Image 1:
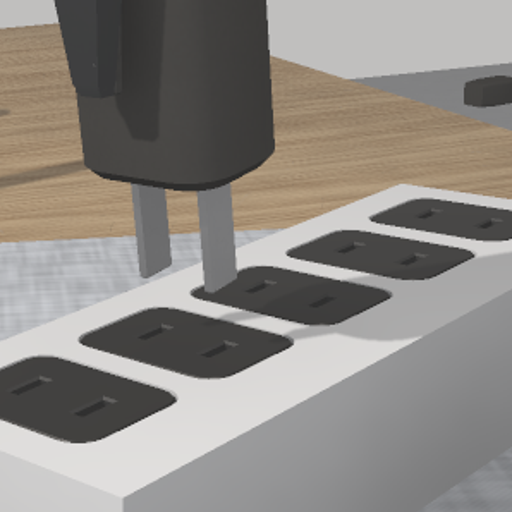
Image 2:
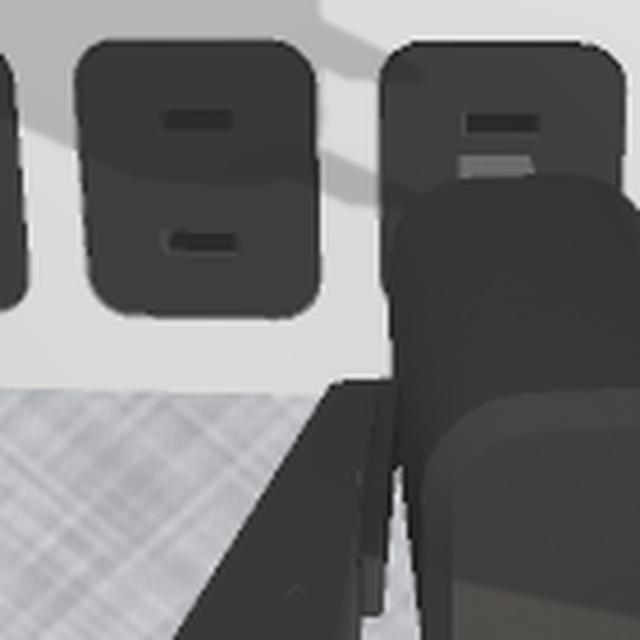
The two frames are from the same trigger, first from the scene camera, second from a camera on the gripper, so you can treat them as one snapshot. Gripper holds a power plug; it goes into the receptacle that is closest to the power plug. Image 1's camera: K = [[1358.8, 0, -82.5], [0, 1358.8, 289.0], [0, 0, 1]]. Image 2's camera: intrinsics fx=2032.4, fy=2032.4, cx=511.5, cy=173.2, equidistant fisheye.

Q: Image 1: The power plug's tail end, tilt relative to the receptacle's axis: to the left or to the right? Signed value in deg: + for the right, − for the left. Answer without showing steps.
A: -4
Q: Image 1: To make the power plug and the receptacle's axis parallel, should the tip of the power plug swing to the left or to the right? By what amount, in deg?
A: 4° left
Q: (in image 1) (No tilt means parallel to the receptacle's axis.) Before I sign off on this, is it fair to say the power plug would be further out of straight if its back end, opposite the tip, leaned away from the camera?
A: No
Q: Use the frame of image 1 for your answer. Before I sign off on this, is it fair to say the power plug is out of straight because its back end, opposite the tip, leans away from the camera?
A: No
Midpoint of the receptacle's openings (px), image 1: [184, 340]
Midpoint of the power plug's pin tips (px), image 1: [188, 279]
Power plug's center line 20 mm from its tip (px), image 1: [177, 159]
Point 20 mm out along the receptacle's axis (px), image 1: [183, 219]
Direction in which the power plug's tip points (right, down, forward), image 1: [0.15, 0.92, 0.37]
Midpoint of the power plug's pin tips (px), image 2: [492, 226]
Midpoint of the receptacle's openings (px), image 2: [500, 186]
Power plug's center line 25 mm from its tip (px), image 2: [525, 350]
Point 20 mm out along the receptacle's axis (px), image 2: [500, 273]
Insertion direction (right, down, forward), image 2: [0.00, -0.37, 0.93]
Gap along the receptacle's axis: 1.01 cm
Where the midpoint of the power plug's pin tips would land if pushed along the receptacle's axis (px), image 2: [493, 184]
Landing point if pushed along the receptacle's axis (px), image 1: [188, 339]
